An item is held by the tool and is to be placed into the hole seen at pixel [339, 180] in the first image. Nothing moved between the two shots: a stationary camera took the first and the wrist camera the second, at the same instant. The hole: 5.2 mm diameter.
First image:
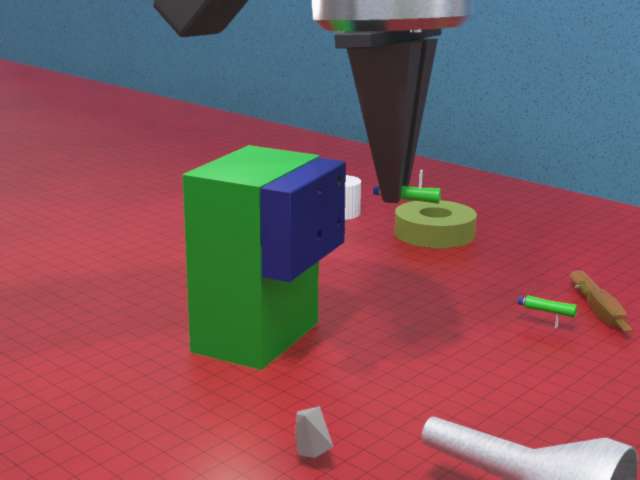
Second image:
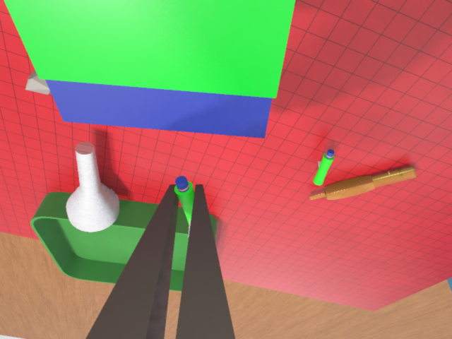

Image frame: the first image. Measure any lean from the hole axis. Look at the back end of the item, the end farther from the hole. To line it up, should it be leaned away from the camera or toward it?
Toward it
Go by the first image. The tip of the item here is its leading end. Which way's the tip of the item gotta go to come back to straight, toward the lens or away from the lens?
Away
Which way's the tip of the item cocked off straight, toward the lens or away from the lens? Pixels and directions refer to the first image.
Toward
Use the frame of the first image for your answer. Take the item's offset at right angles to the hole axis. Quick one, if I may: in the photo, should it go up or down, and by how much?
Up, 2.3 mm
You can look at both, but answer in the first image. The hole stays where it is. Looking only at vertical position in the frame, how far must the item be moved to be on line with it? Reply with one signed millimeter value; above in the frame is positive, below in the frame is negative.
+2.3 mm
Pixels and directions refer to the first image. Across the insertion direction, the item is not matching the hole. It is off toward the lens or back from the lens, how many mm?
Toward the lens, 19.8 mm.
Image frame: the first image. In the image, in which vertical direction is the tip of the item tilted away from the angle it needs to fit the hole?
Down
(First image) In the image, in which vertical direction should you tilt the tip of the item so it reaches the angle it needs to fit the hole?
Up
